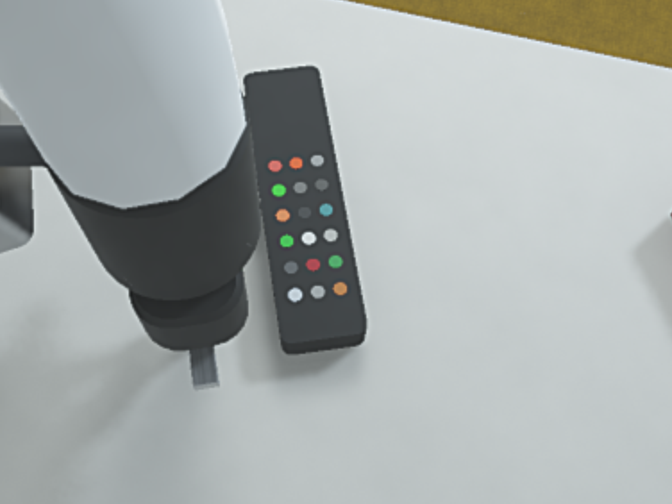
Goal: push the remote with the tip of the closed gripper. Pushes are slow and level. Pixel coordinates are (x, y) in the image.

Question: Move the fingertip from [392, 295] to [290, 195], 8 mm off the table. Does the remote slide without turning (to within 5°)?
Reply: No.
